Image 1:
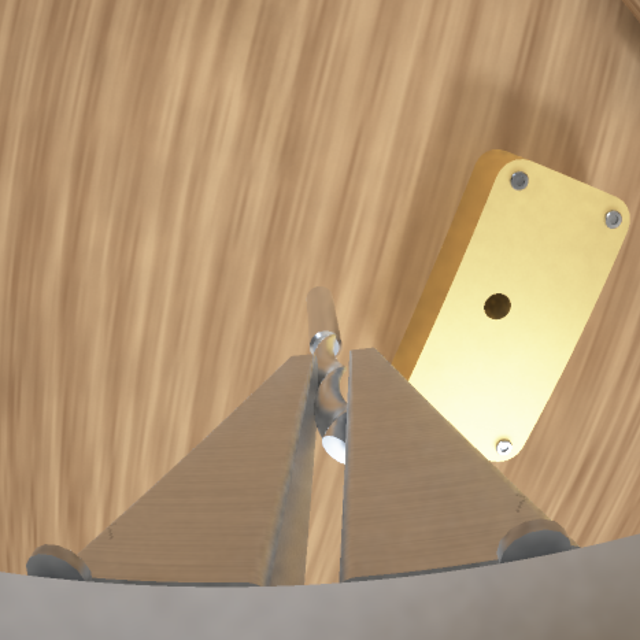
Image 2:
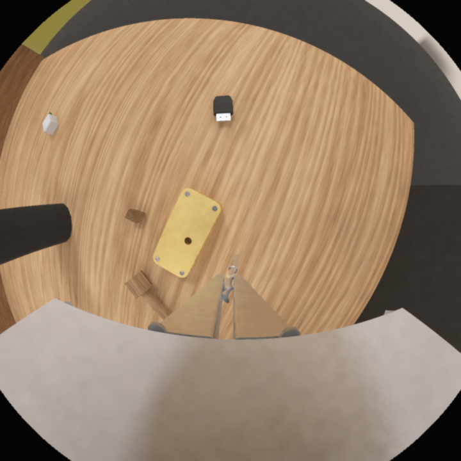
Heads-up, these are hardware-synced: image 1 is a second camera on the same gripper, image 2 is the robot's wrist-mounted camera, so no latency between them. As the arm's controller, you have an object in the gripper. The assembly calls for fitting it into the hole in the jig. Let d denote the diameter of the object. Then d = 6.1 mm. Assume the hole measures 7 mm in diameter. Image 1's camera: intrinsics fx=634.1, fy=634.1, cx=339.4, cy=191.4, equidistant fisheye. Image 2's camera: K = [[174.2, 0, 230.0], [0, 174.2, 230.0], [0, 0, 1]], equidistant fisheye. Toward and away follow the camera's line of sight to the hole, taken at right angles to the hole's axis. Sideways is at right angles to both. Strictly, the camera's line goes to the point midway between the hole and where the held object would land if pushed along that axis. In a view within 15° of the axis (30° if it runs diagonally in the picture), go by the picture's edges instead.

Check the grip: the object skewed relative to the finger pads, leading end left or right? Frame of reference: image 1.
Left
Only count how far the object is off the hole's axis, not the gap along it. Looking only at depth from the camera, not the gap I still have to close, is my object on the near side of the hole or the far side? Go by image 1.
It's on the near side.
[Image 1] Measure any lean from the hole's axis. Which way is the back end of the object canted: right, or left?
It's canted right.
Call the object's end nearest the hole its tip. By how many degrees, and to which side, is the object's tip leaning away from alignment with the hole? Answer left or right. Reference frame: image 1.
5 degrees, left
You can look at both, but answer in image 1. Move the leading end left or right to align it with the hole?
Right
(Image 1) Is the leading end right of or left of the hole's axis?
Left
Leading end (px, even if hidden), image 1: (319, 298)
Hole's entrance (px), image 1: (497, 306)
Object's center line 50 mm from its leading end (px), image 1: (332, 395)
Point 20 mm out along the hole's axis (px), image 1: (516, 336)
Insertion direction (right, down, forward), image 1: [0.02, -0.16, 0.99]
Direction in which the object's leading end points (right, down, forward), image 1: [-0.07, -0.14, 0.99]
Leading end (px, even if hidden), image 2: (236, 256)
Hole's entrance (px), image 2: (188, 241)
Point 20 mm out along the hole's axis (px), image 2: (181, 246)
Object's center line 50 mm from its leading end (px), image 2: (229, 283)
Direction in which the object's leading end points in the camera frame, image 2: [0.11, -0.15, 0.98]
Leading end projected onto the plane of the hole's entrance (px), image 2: (236, 254)
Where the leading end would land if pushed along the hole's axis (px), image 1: (321, 286)
